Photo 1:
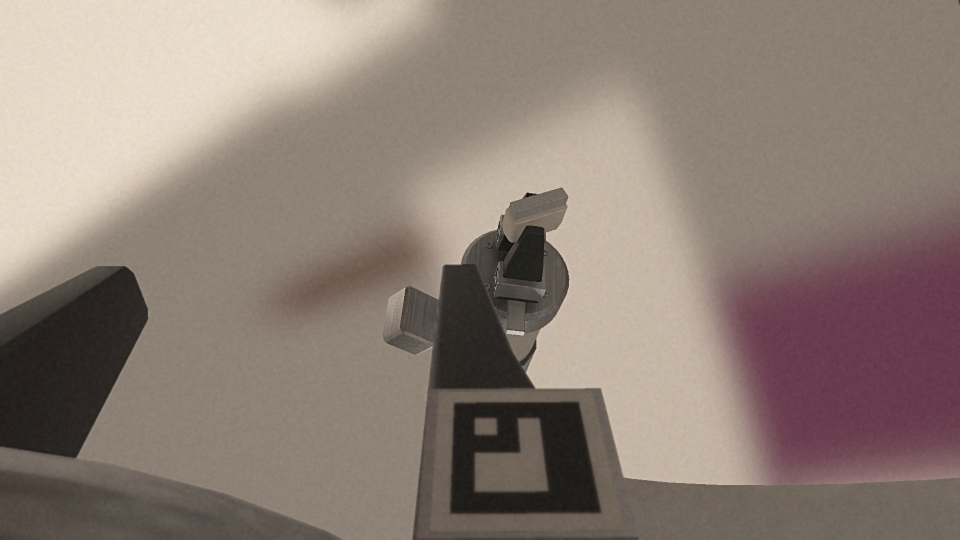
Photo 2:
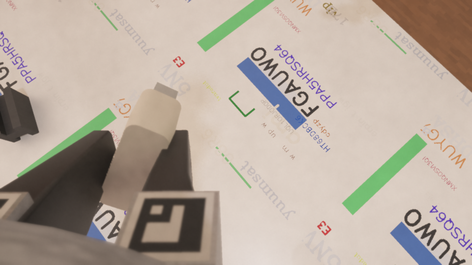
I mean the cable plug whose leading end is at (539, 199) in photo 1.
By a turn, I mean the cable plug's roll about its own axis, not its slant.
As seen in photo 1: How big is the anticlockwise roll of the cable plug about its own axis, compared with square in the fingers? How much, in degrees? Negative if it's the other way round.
+29

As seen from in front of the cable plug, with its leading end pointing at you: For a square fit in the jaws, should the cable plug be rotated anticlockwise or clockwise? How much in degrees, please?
clockwise, 29°

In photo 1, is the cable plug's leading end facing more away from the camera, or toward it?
toward
